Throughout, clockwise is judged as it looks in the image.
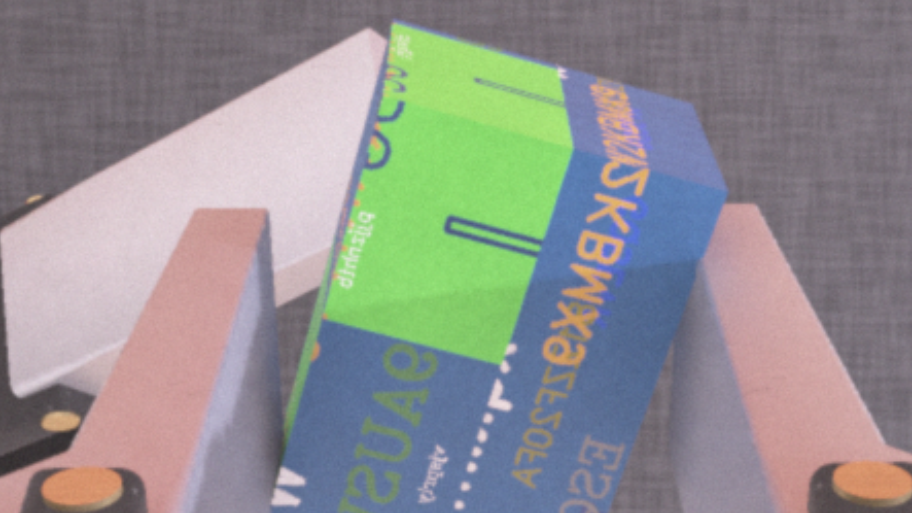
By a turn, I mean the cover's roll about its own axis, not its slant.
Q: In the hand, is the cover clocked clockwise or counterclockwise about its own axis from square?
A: Clockwise
